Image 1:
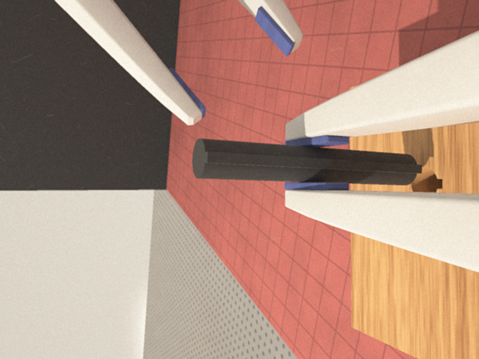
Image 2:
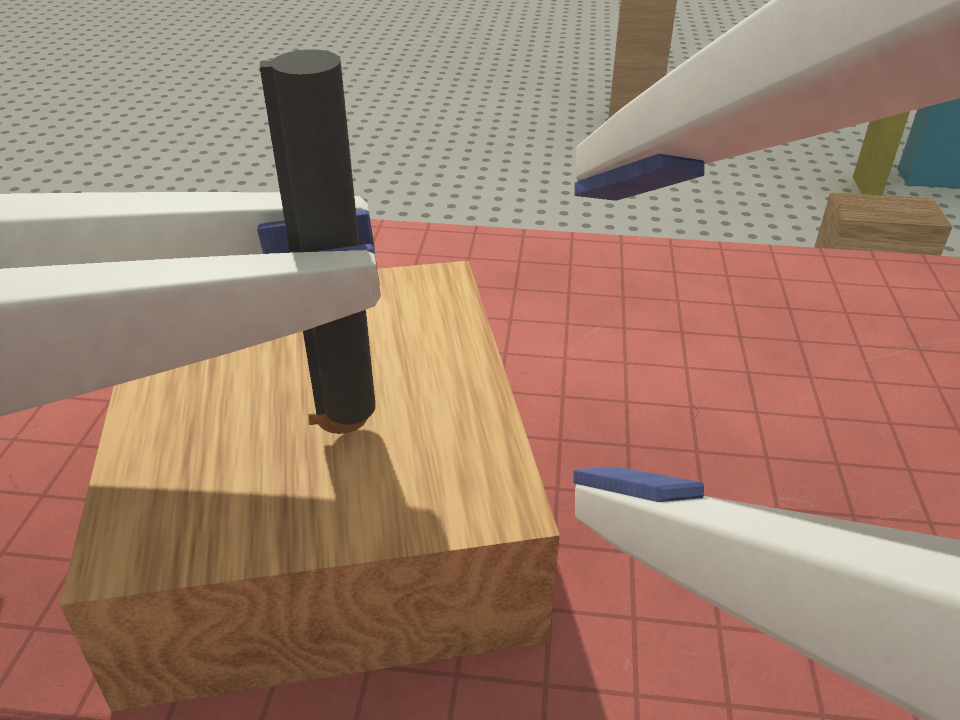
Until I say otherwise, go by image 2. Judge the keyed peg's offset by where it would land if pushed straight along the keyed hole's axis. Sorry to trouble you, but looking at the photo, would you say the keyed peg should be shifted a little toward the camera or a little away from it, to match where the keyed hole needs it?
away
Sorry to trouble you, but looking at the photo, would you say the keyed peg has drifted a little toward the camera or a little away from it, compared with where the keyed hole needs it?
toward
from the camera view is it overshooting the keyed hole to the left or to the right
to the right
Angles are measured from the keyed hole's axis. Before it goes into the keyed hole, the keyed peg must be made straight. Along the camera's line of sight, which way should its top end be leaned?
Away from the camera
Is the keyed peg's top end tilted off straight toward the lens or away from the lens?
Toward the lens, 2 degrees.
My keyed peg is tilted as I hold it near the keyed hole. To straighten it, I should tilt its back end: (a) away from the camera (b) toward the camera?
a
